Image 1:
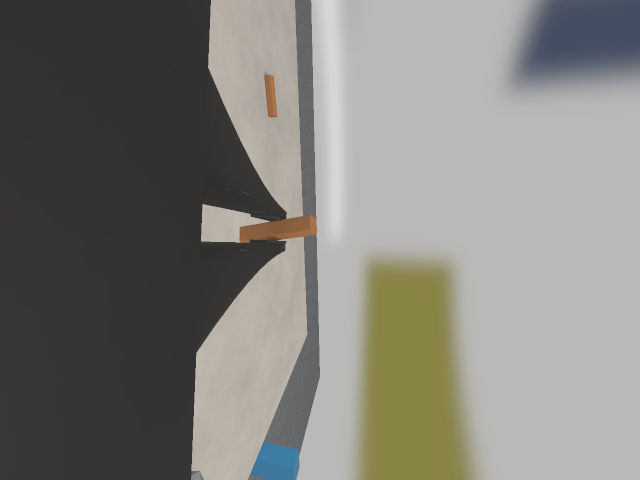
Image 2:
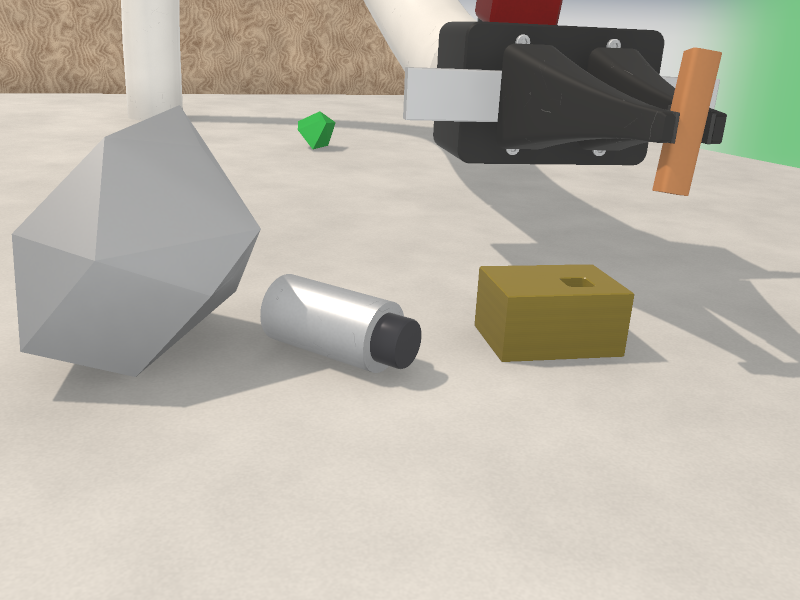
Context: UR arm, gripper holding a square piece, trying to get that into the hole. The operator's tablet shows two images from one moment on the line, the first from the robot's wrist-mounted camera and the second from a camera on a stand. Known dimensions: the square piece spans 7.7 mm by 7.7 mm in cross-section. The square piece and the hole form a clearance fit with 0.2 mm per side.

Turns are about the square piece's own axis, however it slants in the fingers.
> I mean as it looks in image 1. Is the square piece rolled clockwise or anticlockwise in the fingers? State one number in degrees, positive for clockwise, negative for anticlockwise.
10
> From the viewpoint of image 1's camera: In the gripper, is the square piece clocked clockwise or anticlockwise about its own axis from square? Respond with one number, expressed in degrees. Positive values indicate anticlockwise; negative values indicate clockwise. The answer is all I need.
-10
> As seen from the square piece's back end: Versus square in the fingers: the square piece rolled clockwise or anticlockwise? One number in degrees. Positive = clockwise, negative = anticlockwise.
10
